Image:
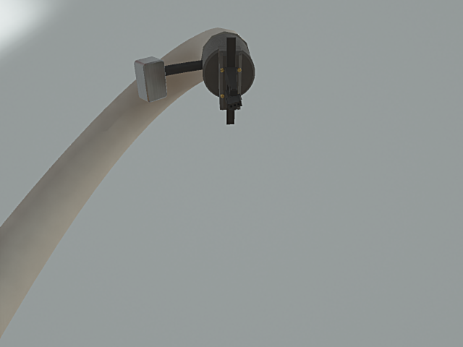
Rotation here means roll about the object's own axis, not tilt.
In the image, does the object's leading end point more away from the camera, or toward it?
toward
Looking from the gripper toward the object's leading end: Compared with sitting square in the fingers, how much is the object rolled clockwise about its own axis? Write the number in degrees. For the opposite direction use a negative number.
17
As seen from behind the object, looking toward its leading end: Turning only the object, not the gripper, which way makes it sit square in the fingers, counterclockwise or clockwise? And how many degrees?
17° counterclockwise
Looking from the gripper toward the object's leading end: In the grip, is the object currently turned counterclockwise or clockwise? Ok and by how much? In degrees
17° clockwise
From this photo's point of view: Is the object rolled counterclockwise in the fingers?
yes
